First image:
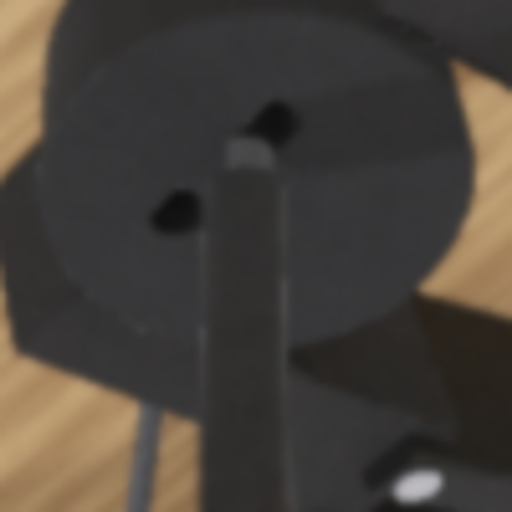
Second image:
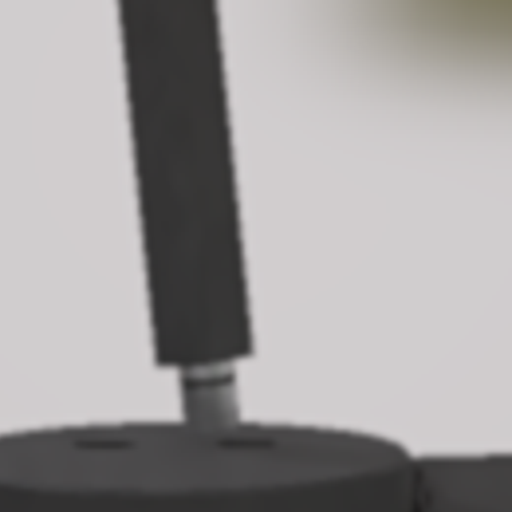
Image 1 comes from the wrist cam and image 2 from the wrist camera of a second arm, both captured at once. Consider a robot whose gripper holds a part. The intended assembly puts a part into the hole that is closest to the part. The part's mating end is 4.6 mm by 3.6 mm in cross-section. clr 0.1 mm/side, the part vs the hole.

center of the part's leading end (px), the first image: x=244, y=157
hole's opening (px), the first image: x=268, y=125
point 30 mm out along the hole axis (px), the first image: x=301, y=401
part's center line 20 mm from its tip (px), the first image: x=244, y=348
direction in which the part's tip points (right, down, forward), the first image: [0.00, -0.63, 0.77]
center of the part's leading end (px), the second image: x=212, y=429
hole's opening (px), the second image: x=249, y=442
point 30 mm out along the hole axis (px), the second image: x=247, y=57
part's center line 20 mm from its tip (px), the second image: x=185, y=173
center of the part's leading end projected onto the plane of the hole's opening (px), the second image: x=212, y=443
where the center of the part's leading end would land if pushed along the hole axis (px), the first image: x=244, y=148

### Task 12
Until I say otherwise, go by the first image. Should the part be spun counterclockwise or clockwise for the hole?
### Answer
Clockwise

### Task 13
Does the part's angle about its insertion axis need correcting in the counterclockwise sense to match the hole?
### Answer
No.

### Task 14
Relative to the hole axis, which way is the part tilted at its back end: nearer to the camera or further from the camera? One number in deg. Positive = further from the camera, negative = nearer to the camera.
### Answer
4

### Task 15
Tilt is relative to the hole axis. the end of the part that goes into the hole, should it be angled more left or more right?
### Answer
left

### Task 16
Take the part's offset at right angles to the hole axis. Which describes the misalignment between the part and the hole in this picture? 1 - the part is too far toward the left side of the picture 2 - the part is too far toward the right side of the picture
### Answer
1

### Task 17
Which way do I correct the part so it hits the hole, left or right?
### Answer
right

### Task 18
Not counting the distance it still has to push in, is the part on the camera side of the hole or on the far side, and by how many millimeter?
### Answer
On the far side, 2.0 mm.

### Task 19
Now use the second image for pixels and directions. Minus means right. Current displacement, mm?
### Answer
2.9 mm

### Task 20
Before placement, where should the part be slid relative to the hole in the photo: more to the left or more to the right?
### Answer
It should be slid more to the right.
